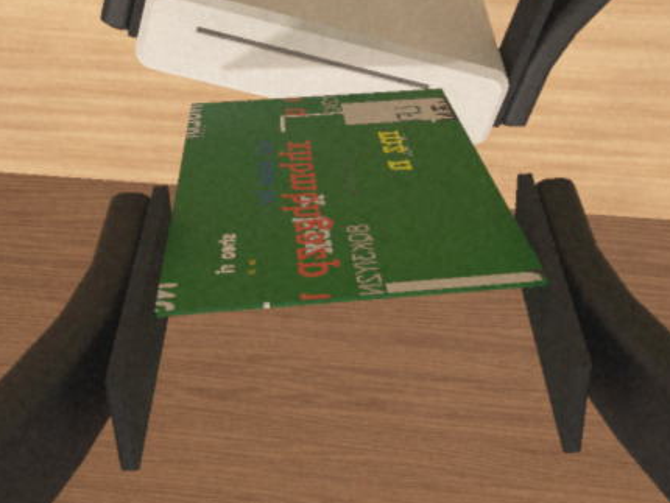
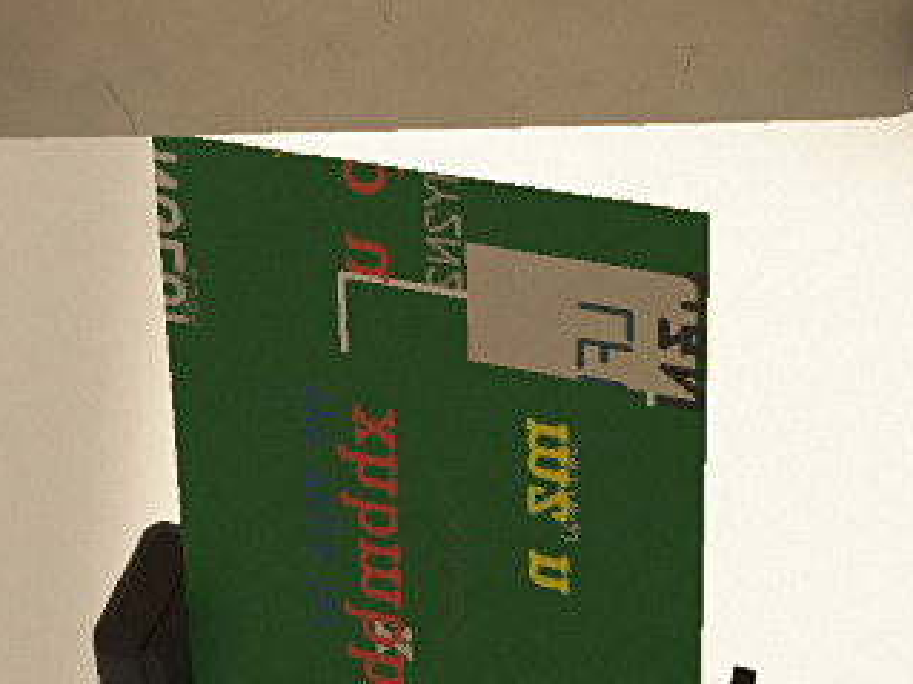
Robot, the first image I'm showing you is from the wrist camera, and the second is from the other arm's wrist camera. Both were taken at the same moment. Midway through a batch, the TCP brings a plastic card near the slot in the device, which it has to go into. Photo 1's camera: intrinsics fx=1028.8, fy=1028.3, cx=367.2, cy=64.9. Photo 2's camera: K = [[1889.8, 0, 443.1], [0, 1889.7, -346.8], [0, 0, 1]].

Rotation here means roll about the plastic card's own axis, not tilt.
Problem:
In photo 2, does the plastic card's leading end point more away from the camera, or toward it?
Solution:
Toward
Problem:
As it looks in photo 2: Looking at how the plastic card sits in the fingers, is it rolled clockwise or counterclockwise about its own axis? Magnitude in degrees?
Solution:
Clockwise, 0.4°
